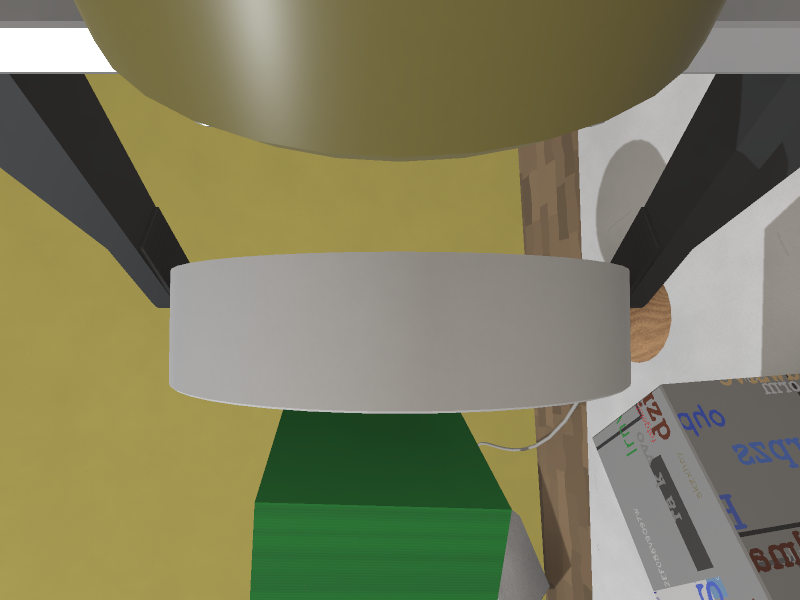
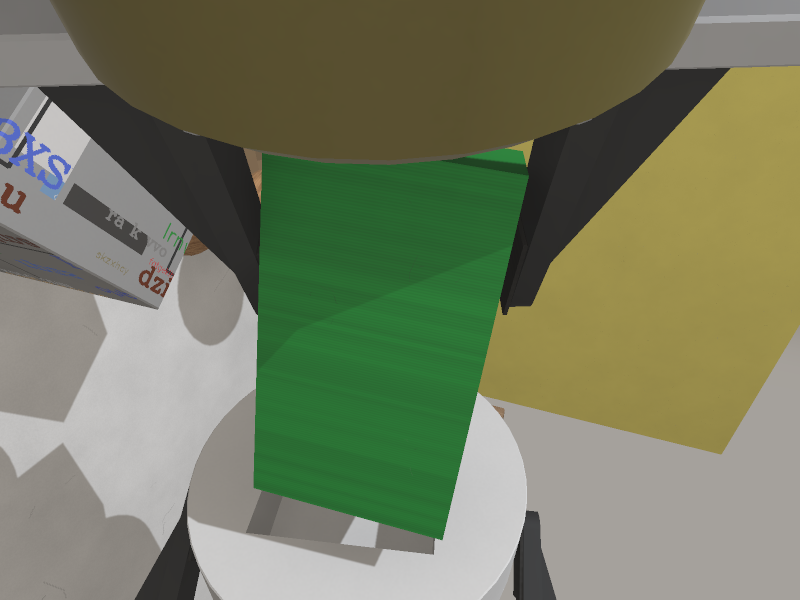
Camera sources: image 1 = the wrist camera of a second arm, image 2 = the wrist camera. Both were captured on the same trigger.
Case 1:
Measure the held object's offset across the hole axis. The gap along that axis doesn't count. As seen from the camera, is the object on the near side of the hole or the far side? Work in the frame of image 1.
near
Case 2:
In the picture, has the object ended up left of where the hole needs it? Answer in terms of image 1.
Yes
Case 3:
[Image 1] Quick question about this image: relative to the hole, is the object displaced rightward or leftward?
It's displaced leftward.
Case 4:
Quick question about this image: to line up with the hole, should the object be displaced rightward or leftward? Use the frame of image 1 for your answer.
It should be displaced rightward.
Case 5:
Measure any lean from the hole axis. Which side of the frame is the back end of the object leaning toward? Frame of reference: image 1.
Left
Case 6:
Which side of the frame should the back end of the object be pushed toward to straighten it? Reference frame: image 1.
Right
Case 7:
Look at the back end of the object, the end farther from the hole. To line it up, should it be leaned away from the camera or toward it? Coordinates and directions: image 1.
Toward it
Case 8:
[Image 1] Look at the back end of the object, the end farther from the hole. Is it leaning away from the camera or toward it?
Away
